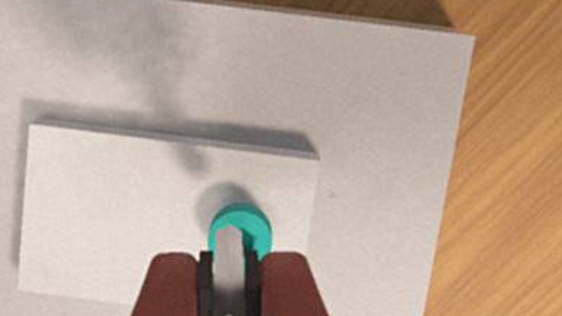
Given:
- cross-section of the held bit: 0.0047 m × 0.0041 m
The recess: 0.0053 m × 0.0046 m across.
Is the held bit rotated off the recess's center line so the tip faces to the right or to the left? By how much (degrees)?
Left, 2 deg
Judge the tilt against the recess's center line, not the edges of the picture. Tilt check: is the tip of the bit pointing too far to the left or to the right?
left
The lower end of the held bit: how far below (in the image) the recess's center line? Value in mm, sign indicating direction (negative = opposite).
-3
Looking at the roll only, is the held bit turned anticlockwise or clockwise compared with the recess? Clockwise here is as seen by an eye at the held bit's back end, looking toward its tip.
Anticlockwise
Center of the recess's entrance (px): (239, 243)
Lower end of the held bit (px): (228, 237)
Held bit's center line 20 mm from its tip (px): (228, 274)
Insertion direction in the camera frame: [0.08, -0.28, 0.96]
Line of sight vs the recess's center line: 15 deg
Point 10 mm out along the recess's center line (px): (237, 259)
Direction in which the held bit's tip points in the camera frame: [0.05, -0.28, 0.96]
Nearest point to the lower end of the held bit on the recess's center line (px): (238, 256)
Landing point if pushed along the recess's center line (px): (230, 225)
